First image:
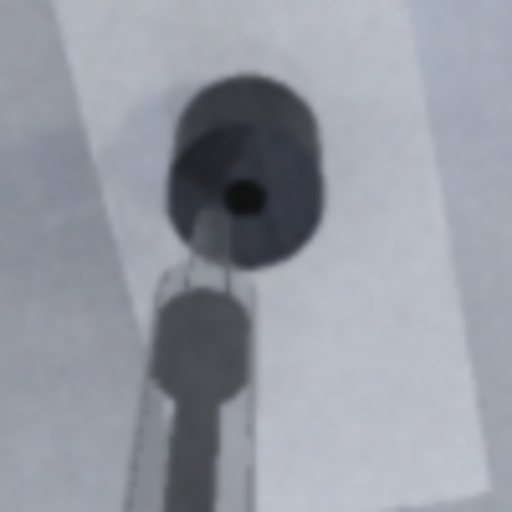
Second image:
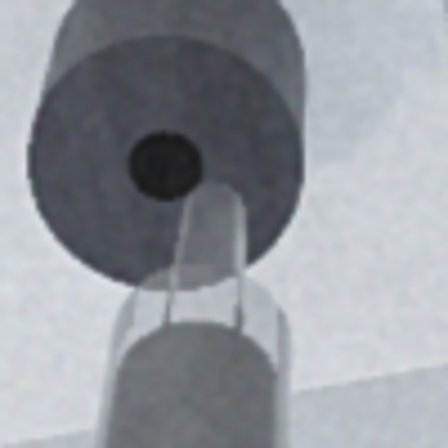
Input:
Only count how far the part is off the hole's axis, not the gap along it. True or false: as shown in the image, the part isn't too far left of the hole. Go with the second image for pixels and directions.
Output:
True
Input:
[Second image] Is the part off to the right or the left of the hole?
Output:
It's off to the right.
